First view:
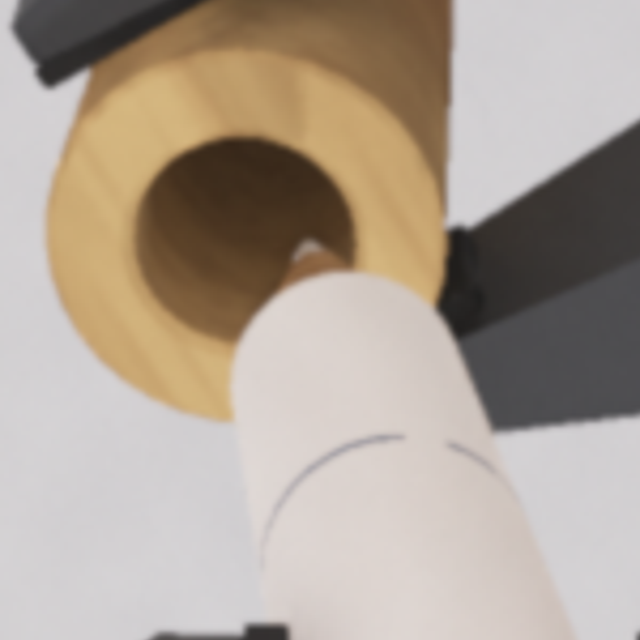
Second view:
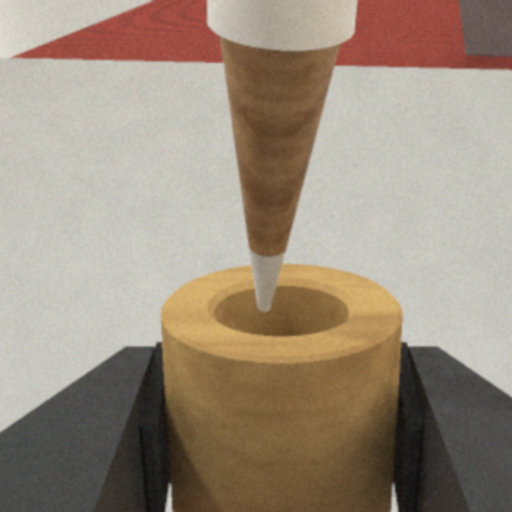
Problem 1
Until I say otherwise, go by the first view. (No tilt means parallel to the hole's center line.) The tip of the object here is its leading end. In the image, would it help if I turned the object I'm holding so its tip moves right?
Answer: Yes
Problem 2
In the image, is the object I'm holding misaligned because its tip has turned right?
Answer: No
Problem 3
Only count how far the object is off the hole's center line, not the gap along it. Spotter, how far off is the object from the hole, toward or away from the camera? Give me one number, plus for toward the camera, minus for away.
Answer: +1 mm
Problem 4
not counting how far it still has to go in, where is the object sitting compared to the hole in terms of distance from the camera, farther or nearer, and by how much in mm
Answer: nearer, 1 mm
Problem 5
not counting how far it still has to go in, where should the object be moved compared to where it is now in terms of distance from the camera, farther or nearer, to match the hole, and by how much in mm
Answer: farther, 1 mm
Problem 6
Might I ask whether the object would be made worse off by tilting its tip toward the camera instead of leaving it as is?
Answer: No
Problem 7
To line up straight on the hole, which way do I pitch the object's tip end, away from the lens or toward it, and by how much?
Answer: Toward the lens, 9°
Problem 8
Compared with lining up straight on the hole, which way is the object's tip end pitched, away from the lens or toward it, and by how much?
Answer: Away from the lens, 9°
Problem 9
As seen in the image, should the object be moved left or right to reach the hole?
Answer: Left
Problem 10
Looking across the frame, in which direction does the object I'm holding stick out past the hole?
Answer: To the right.
